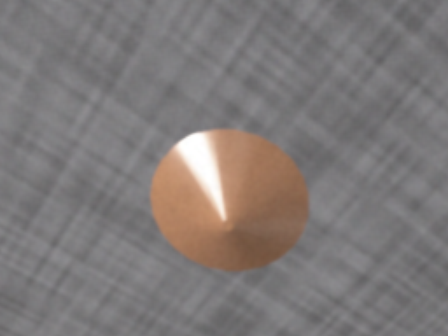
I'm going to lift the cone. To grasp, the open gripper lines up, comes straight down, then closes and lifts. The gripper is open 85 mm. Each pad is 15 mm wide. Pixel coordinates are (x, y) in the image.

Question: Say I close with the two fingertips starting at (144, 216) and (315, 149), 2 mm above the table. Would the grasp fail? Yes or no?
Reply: Yes
